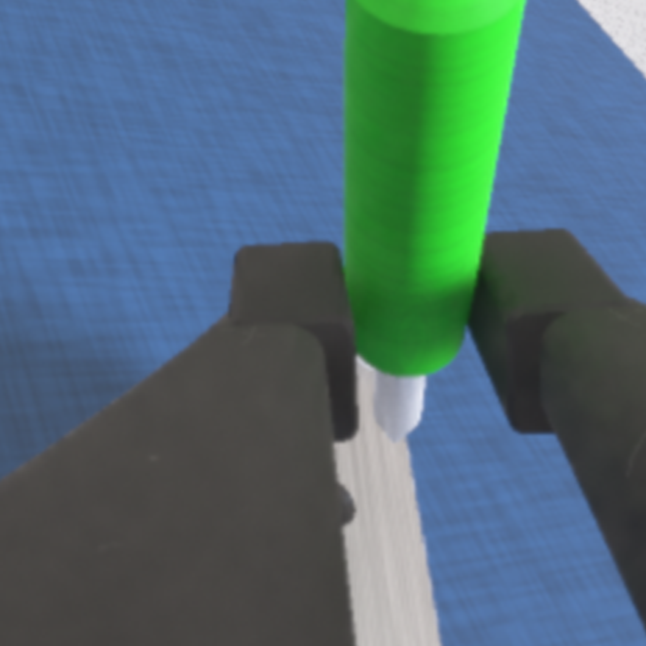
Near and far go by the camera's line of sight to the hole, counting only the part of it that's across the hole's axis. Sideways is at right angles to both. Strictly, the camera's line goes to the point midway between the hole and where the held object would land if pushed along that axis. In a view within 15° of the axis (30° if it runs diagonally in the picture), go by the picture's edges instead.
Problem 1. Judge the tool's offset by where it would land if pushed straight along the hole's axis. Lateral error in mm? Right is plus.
1 mm
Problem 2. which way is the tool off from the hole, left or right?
right
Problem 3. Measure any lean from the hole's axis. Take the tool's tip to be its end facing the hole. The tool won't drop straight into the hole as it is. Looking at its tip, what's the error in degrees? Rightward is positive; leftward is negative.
+14°
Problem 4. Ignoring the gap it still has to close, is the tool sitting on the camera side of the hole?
Yes
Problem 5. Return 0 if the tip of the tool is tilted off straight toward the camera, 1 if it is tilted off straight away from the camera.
1
